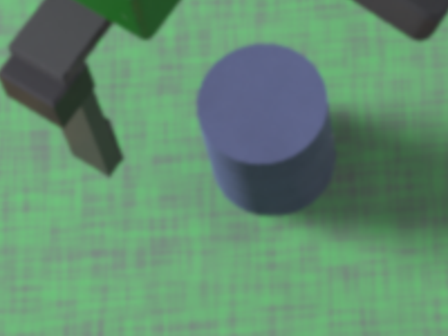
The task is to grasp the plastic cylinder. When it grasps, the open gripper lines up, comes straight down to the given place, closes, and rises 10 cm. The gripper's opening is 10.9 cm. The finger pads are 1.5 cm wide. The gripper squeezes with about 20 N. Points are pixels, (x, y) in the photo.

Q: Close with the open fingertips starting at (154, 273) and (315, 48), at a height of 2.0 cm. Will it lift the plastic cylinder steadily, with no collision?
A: Yes.
